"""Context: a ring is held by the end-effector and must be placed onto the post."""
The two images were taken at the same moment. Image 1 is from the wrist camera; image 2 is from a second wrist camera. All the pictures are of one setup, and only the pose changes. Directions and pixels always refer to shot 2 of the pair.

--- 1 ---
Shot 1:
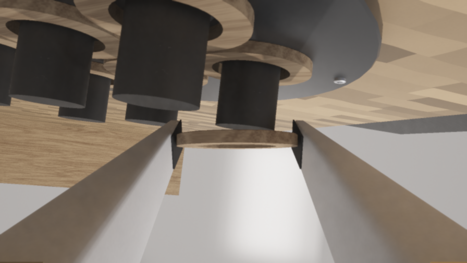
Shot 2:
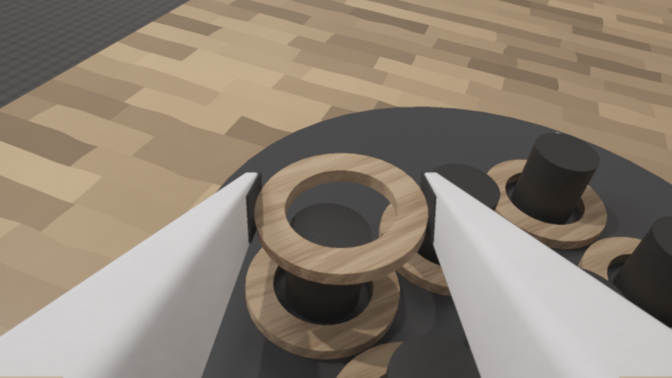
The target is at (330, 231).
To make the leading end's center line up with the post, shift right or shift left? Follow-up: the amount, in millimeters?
Left, 2.4 mm
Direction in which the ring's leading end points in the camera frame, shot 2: [0.00, 0.75, 0.67]

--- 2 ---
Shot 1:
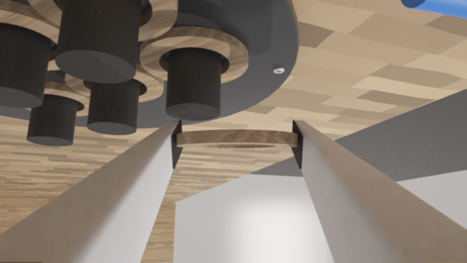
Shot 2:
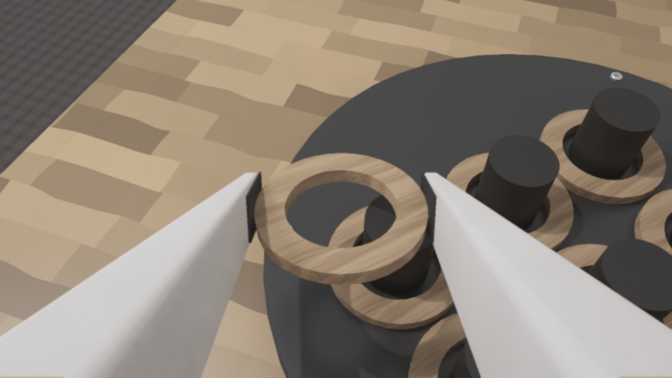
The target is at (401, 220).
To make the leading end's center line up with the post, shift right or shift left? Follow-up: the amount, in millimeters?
Right, 18.0 mm
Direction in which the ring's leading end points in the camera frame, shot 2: [0.00, 0.75, 0.67]

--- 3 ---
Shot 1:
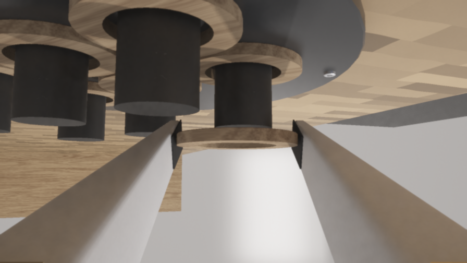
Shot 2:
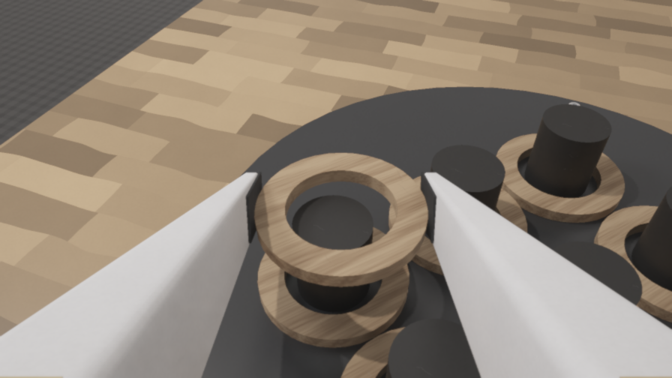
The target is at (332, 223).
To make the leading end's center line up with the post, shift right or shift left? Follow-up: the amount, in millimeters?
Left, 2.4 mm
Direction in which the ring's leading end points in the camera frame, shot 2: [0.00, 0.73, 0.68]

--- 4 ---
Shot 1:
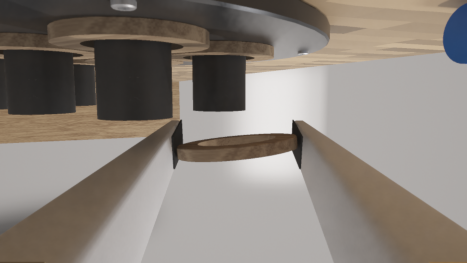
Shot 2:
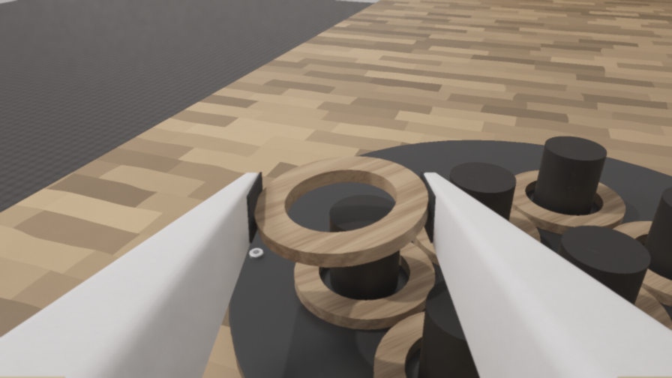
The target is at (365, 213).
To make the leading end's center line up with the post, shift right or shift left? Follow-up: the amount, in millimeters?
Right, 7.1 mm
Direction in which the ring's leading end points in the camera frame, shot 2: [0.09, 0.84, 0.53]

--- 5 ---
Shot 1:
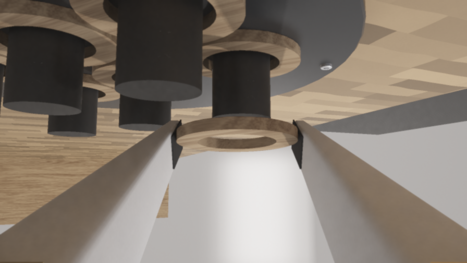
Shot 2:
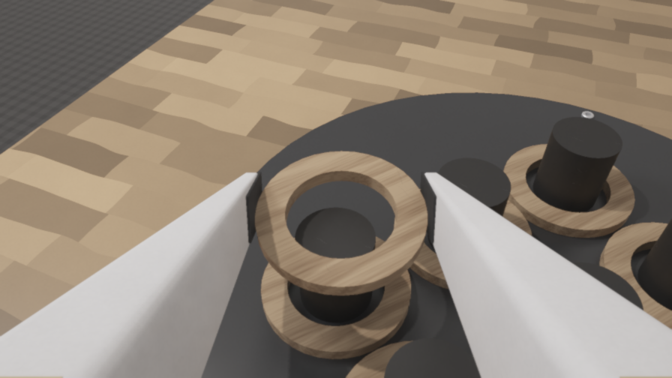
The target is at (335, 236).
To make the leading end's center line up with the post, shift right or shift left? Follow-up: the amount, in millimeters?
Left, 1.8 mm
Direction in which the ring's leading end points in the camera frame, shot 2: [0.01, 0.66, 0.75]

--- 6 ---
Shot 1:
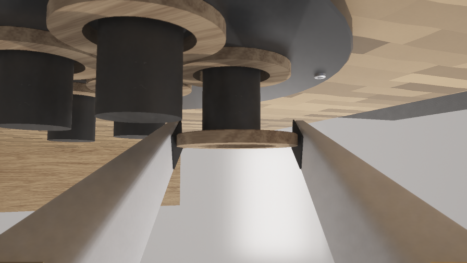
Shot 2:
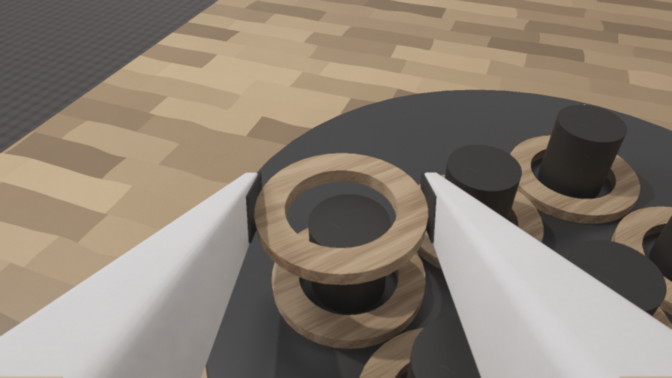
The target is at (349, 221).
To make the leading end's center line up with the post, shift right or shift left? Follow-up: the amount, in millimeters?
Right, 2.3 mm
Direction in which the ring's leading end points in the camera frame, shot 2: [0.00, 0.75, 0.67]
